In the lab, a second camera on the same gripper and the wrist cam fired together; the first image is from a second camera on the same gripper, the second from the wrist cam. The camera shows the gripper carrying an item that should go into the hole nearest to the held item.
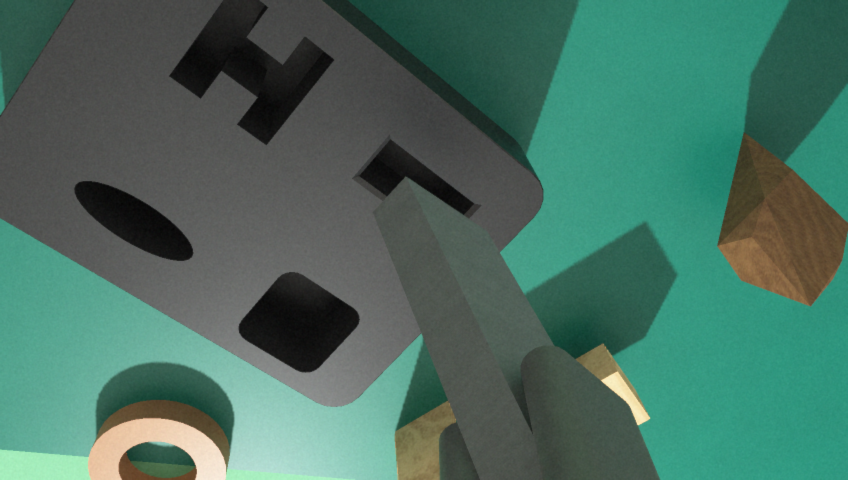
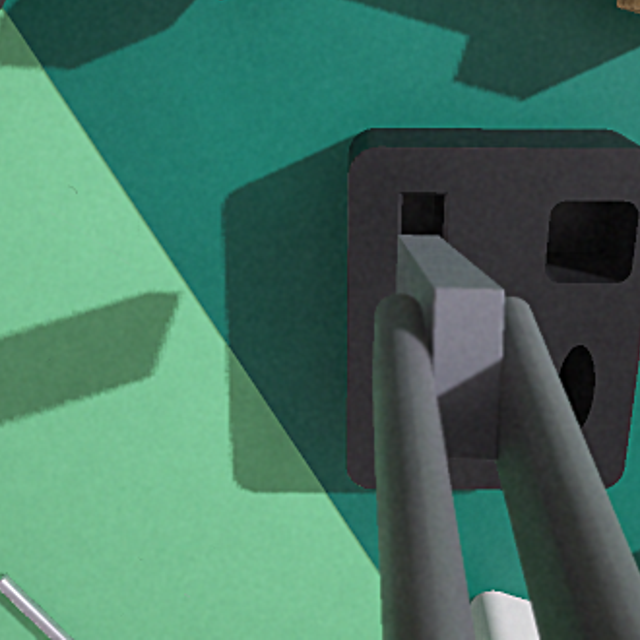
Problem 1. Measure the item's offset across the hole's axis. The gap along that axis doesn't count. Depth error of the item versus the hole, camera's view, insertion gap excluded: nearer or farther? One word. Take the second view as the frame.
farther
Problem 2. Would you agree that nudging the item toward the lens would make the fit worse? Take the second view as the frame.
No
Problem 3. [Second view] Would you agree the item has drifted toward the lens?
No
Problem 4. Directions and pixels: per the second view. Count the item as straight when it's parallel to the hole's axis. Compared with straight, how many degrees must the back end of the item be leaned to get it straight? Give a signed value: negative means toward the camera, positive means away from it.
+14°
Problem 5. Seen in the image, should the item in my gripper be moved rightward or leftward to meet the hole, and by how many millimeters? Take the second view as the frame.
Rightward, 4.5 mm
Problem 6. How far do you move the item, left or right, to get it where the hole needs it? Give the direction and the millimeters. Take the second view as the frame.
4.5 mm right
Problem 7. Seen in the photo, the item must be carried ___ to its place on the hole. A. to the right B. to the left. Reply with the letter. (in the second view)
A
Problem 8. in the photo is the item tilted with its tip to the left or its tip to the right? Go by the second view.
left
